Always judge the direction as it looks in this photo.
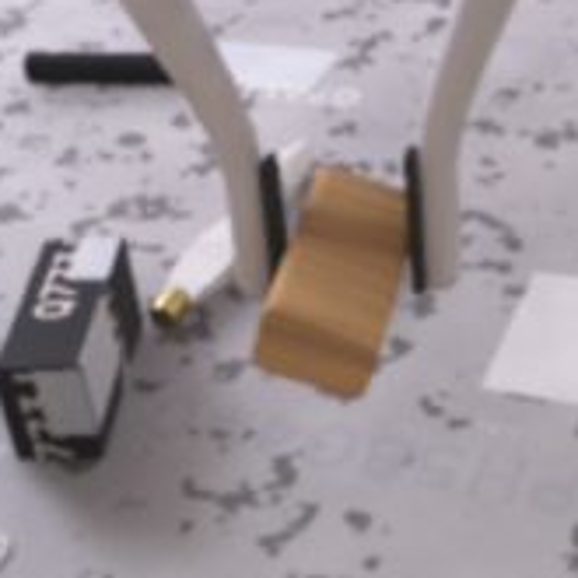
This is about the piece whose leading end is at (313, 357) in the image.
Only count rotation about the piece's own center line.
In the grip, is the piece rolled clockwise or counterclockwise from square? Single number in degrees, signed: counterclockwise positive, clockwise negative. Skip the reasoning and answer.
-20

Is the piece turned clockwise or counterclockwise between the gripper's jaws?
Clockwise
